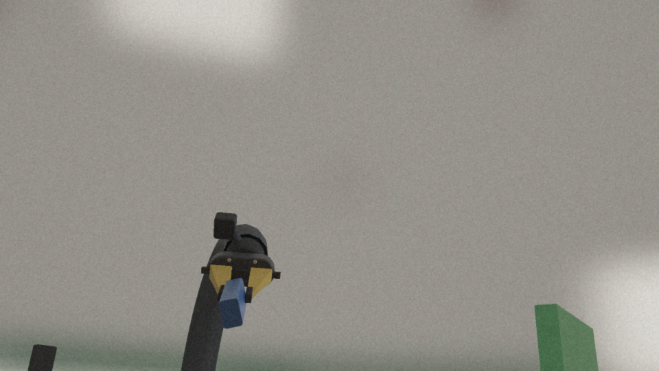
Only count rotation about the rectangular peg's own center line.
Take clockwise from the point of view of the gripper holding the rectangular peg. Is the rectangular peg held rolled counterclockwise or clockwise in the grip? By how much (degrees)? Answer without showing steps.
Clockwise, 16 degrees

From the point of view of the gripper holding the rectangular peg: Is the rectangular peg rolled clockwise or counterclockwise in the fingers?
Clockwise

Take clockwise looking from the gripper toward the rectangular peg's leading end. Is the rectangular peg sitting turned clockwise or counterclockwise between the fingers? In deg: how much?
Clockwise, 16 degrees
